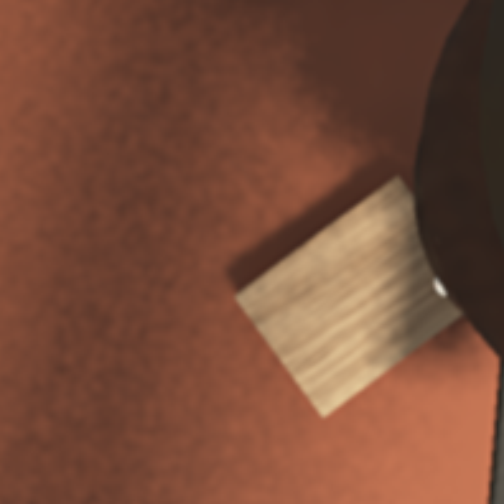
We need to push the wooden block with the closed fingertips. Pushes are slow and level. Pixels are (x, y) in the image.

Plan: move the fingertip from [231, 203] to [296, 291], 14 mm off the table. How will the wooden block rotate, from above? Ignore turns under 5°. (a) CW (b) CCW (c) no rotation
b
